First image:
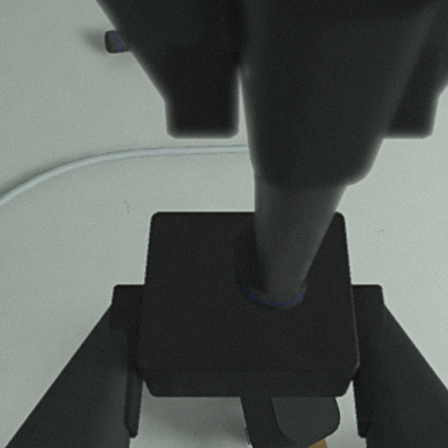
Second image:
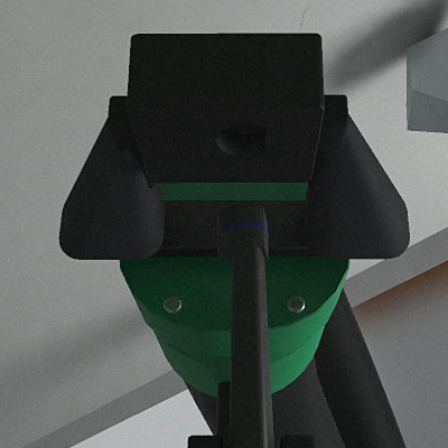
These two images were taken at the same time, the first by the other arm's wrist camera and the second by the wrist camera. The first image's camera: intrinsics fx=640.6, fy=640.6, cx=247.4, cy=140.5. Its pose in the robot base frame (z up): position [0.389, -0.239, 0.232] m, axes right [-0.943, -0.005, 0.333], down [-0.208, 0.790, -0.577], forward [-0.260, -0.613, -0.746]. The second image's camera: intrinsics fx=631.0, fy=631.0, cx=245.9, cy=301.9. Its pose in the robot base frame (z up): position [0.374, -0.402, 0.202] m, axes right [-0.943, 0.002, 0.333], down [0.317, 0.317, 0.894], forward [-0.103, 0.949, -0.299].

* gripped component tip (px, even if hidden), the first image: x=274, y=271
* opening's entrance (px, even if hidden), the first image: x=271, y=269
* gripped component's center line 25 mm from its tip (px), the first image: x=284, y=206
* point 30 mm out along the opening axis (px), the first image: x=277, y=179
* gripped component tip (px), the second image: x=248, y=214
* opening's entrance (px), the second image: x=248, y=141
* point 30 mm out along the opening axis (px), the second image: x=248, y=282
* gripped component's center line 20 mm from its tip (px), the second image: x=249, y=310
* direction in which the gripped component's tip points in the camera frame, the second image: [-0.02, -0.98, 0.18]
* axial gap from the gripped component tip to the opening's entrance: 13 mm
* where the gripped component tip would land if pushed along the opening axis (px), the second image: x=248, y=157
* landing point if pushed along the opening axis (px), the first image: x=271, y=303
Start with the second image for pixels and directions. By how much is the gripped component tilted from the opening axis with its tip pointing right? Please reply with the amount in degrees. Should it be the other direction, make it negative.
-1
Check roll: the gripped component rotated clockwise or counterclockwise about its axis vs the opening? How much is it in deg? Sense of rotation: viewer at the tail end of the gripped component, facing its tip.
6° counterclockwise
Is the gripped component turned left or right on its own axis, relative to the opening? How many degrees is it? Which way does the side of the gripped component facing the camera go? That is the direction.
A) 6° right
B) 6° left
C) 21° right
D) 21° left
B
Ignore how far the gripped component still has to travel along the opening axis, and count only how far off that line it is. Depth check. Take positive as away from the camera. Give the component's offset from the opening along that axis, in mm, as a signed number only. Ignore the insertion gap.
+6
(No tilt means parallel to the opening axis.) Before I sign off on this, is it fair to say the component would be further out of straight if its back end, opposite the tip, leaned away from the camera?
Yes
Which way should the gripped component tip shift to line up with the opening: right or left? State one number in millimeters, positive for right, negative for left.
0
